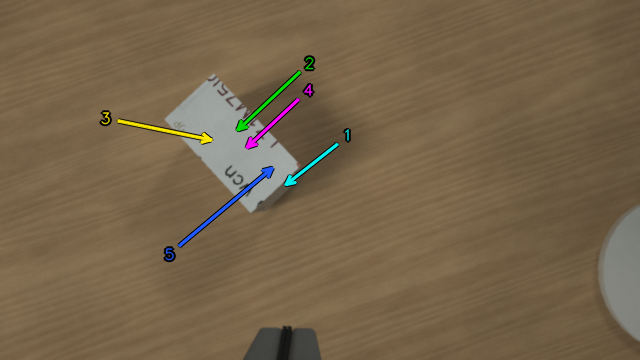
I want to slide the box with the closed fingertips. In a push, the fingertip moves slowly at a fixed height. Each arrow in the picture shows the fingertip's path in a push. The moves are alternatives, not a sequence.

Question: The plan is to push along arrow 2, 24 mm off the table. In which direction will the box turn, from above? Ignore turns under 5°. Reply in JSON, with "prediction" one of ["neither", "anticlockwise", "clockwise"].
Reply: {"prediction": "anticlockwise"}

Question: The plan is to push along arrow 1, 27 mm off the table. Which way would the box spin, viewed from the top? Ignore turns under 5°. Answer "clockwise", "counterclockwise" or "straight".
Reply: clockwise
